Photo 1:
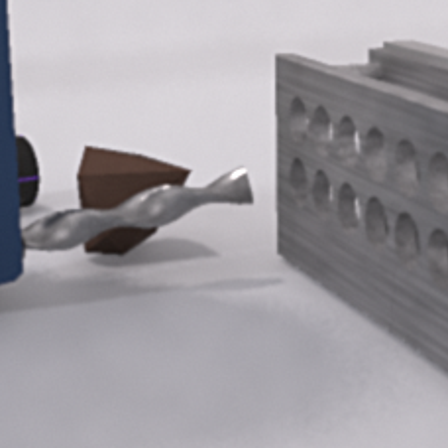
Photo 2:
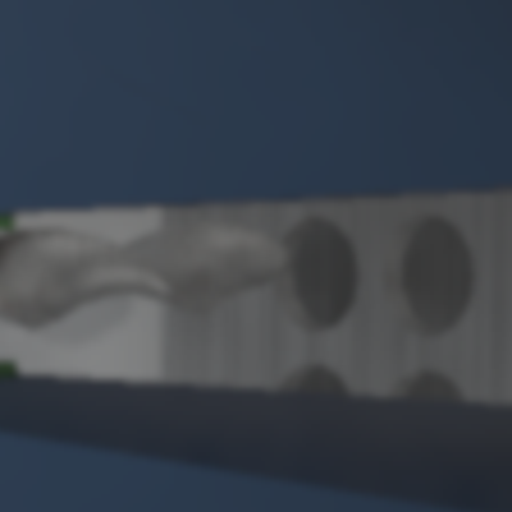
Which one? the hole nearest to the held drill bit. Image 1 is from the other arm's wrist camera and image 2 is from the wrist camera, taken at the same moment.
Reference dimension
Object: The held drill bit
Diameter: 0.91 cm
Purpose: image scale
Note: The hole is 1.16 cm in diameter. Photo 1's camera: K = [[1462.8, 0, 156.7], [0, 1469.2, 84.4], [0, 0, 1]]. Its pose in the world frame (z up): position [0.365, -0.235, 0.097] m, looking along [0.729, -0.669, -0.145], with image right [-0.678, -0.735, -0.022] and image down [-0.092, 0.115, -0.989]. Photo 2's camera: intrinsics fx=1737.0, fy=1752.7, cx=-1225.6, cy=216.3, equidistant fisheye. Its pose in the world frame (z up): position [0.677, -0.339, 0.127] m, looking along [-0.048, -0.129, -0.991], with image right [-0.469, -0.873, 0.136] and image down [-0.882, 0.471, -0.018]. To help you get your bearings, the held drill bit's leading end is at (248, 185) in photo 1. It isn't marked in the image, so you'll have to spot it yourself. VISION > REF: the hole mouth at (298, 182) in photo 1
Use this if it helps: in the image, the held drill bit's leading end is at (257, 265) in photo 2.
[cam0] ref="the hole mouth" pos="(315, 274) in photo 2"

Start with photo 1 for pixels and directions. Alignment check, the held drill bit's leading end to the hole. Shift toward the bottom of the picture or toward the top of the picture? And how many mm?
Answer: 0 mm

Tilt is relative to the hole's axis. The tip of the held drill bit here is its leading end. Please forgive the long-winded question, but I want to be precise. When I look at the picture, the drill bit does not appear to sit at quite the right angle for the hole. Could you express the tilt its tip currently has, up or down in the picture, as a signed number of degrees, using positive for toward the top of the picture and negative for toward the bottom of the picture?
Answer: +8.5°

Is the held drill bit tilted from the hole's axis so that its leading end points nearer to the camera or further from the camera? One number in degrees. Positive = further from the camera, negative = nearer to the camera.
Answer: -2.0

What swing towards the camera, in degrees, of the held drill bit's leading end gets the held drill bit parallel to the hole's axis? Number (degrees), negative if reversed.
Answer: -2.0

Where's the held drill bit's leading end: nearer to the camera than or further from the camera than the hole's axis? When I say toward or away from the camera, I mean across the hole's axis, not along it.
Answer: Further

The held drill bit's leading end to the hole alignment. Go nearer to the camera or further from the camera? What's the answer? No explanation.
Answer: Nearer
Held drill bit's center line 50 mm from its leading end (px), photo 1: (43, 235)
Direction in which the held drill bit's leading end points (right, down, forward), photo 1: [0.95, -0.21, 0.24]
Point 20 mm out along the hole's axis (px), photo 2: (217, 283)
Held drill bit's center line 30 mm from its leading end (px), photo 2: (51, 278)
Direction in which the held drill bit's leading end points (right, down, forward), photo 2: [1.00, -0.02, -0.02]
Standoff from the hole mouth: 12 mm
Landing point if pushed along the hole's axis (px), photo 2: (315, 261)
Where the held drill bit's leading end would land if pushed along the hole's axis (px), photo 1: (296, 181)
